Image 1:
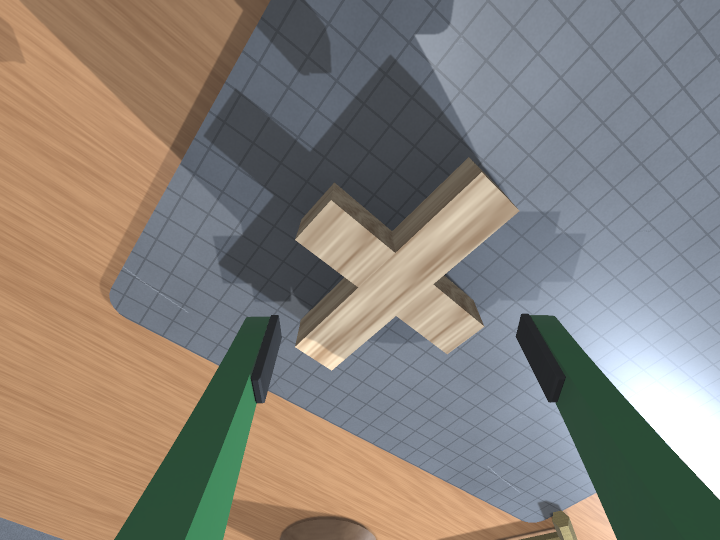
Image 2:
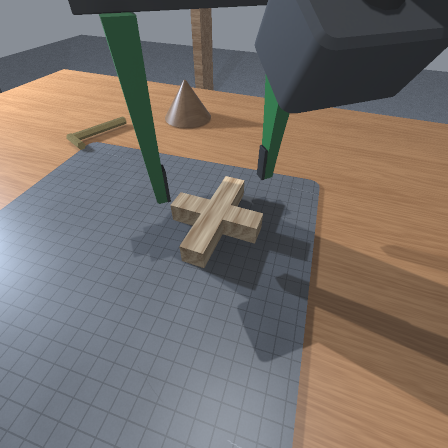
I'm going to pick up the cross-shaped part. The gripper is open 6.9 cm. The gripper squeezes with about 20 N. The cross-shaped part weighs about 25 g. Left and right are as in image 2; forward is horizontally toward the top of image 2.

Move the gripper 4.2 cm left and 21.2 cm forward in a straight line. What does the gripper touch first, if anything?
Nothing
